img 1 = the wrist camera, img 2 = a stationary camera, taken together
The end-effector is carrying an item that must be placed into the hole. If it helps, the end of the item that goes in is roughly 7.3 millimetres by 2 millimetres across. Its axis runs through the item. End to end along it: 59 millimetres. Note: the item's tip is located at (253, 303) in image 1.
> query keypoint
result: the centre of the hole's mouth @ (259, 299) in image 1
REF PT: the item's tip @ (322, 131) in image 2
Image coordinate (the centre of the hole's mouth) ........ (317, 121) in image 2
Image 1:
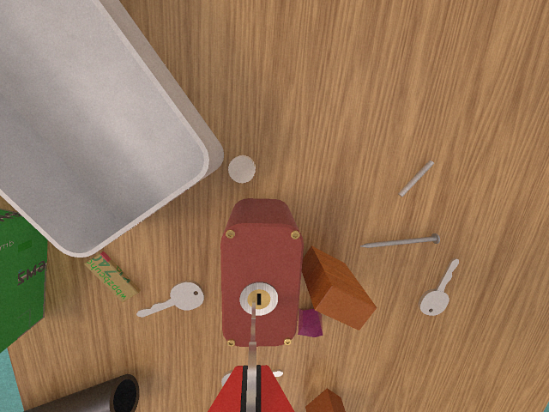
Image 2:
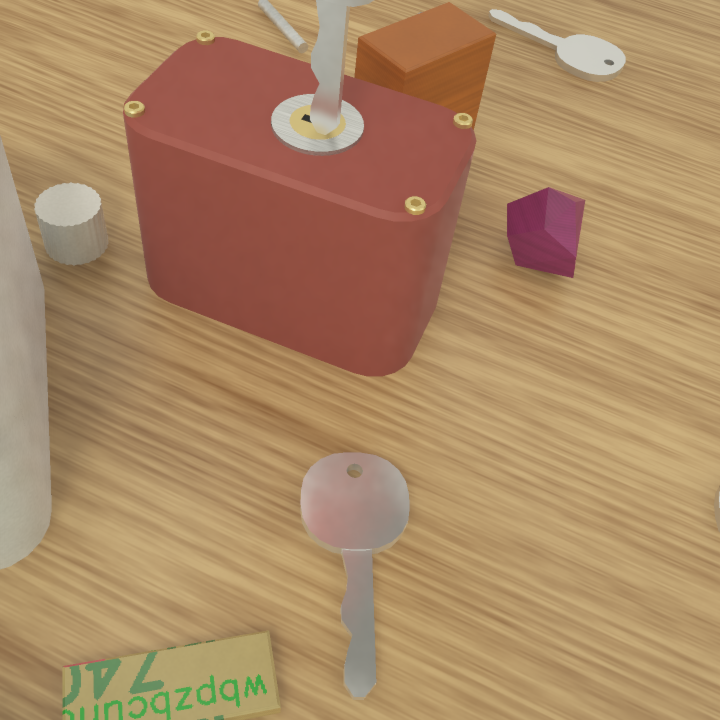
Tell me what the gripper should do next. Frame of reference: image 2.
Shift the item 0.0013 m left and 0.0036 m to the far side. Then guide it straight in.
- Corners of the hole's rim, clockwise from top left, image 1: (257, 293), (261, 293), (261, 305), (256, 305)
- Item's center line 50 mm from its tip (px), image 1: (251, 393)
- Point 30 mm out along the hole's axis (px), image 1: (259, 342)
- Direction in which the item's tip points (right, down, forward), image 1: [-0.07, -0.27, 0.96]
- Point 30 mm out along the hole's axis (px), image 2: (325, 2)
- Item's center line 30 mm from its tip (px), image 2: (331, 12)
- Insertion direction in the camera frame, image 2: [-0.09, 0.61, 0.78]
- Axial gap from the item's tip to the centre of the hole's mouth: 0.0002 m
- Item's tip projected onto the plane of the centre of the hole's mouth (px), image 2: (322, 131)
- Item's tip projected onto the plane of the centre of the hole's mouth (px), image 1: (253, 303)
